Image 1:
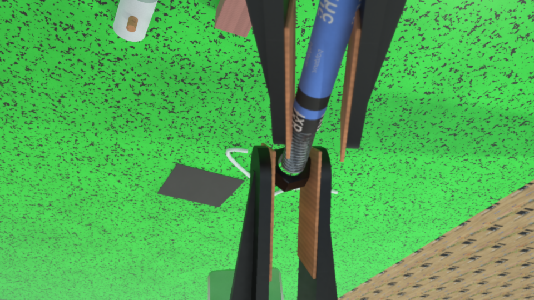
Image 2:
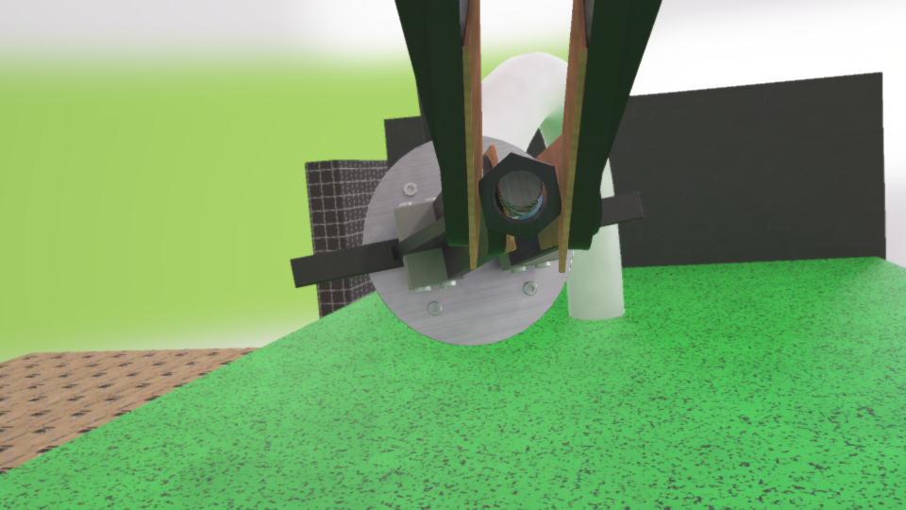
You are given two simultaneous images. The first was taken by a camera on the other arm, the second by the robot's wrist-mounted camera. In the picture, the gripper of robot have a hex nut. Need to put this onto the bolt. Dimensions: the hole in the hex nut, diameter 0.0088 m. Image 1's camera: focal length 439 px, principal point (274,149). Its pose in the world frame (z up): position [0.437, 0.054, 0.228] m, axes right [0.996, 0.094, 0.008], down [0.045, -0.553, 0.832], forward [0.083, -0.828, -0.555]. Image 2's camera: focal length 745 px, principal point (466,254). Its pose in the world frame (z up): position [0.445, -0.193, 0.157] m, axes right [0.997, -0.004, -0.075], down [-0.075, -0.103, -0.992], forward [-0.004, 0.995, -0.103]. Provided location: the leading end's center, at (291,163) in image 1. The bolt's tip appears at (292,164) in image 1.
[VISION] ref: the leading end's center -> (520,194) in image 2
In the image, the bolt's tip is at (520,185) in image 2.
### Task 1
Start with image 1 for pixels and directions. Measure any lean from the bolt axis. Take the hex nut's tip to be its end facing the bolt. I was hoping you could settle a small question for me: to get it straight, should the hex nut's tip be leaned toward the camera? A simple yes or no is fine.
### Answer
No

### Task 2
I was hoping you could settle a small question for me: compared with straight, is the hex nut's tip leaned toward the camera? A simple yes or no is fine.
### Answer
Yes

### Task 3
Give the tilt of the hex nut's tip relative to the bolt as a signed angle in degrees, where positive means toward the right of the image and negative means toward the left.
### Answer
+4.0°

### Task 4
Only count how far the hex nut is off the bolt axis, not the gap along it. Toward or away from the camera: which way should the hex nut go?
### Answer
Toward the camera

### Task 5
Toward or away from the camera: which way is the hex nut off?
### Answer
Away from the camera
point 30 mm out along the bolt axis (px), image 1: (278,215)
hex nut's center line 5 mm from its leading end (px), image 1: (288,170)
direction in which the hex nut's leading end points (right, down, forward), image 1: [0.18, -0.50, -0.85]
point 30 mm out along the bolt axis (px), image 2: (521,158)
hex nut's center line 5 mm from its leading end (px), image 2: (520,196)
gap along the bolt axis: 1.4 mm
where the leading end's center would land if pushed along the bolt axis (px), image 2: (520,194)
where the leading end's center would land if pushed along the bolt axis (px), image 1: (292,160)
